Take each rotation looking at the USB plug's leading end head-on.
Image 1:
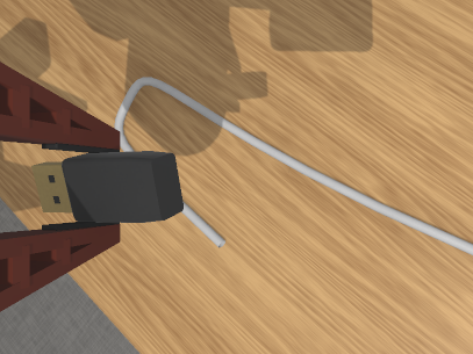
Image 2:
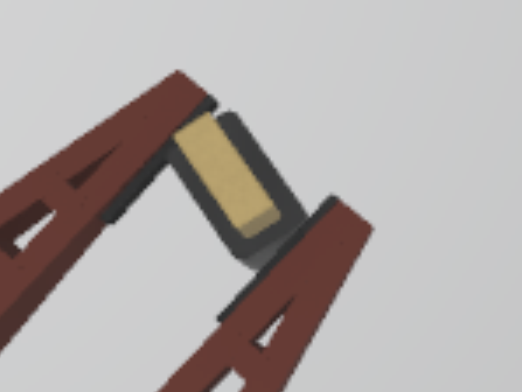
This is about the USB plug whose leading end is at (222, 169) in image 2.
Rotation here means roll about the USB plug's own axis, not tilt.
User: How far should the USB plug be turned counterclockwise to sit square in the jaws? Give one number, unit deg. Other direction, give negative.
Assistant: 15.2
